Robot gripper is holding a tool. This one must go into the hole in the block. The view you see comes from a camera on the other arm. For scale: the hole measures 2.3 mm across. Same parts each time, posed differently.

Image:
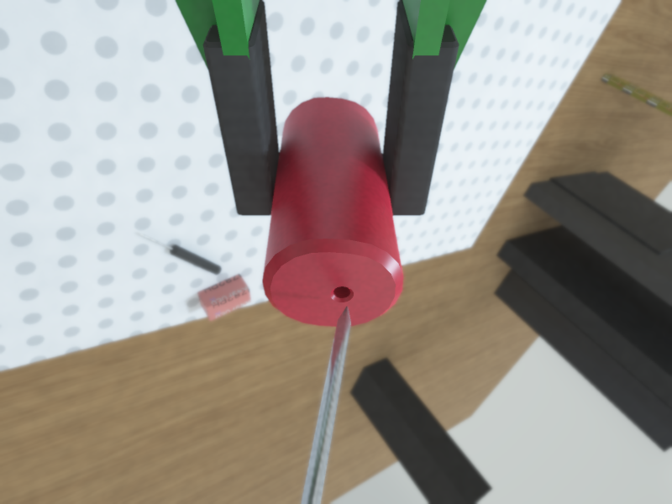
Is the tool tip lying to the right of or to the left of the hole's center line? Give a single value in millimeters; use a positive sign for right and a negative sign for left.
1
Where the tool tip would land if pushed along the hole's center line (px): (346, 300)

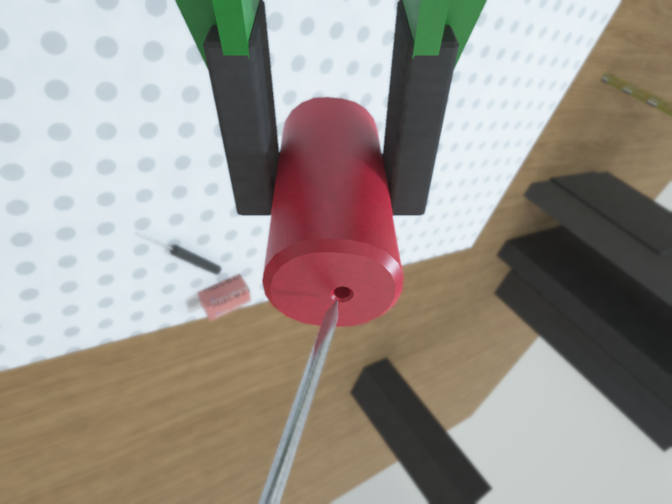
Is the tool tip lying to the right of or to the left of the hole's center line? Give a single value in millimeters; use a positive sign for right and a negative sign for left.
-1
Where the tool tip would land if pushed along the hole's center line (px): (336, 297)

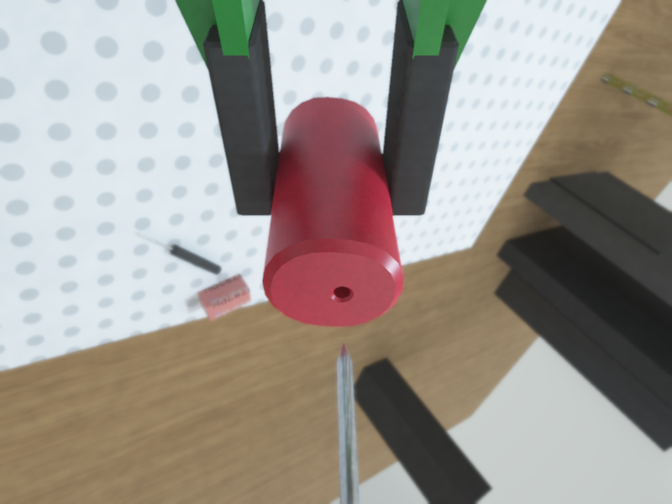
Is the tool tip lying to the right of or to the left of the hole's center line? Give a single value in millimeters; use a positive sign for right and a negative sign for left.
0
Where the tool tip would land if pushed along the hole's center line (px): (342, 294)
